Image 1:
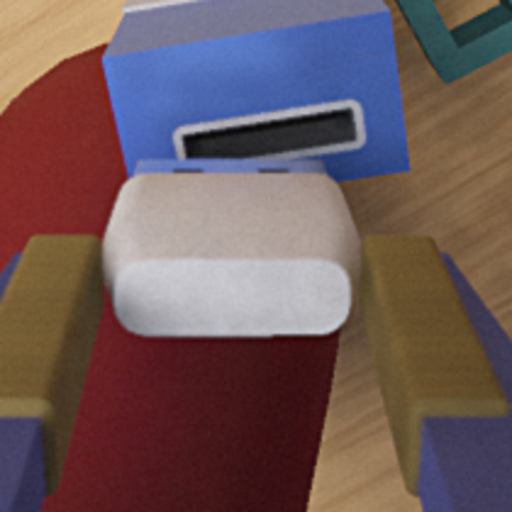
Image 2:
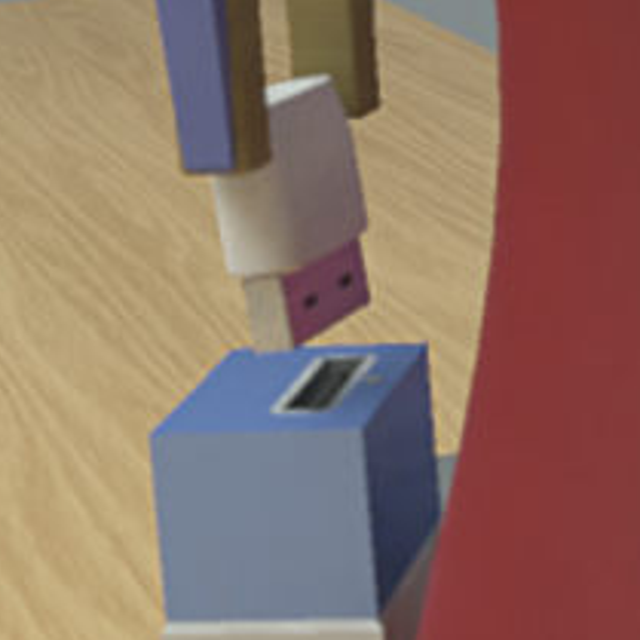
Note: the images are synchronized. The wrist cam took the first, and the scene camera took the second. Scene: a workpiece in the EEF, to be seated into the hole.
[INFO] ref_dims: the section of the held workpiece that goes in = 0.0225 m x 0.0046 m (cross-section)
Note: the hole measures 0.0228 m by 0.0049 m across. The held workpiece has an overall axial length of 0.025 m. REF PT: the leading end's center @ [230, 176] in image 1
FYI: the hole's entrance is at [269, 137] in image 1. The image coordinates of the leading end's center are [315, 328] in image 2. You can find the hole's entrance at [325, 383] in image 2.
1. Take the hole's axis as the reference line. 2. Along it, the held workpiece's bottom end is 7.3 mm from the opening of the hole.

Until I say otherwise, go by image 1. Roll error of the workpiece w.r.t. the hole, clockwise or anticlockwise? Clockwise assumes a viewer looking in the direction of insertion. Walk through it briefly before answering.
Across its leading end, its midline runs from [138, 177] to [322, 176]
Matched to the hole, that would run from [139, 192] to [321, 161]
So it's rolled about 10° clockwise
Answer: Clockwise
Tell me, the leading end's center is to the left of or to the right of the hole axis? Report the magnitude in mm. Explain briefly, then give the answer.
Leading end at [230, 176], hole at [269, 137]
Gap along the axis ≈ 7.3 mm
Pushed straight in, it lands at [230, 148]
Its miss has a component of 39.3 px to the left
Scale that way ≈ 7.61 px/mm
Offset = 39.3 / 7.61 = 5.2 mm
Answer: 5.2 mm left
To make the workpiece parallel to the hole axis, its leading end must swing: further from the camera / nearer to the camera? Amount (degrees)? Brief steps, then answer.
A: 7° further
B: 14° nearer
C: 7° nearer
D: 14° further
If it were straight, the workpiece would be seen about 30° from end-on
It's seen about 23° from end-on
Its rear end leans 30 - 23 = 7° nearer to the camera, so its leading end points further from the camera
Answer: C
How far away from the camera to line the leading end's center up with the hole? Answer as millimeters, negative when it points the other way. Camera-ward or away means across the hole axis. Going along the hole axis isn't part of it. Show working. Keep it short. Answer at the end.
Image 1: leading end at [230, 176], hole at [269, 137]
Image 2: leading end at [315, 328], hole at [325, 383]
Let g be the gap along the axis, d the offset away from image 1's camera, and s the offset to the right in image 1
s ≈ -5.2 mm
In image 1 it looks 4.1 mm out along the axis: 0.45 g + 0.89 d + 0.05 s = 4.1
In image 2 it looks 5.8 mm out along the axis: 0.97 g - 0.08 d + 0.22 s = 5.8
Solving: g = 7.3 mm, d = 1.2 mm
Answer: -1.2
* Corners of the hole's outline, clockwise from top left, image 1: [180, 134], [353, 106], [358, 140], [187, 167]
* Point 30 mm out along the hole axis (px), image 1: [286, 291]
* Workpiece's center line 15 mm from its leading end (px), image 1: [231, 238]
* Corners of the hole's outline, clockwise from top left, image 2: [325, 358], [368, 357], [325, 410], [279, 411]
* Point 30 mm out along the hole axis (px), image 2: [301, 108]
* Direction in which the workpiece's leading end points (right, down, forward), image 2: [0.18, 0.98, 0.08]
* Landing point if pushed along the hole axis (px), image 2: [321, 395]
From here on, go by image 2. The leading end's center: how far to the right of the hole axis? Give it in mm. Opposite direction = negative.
-0.6
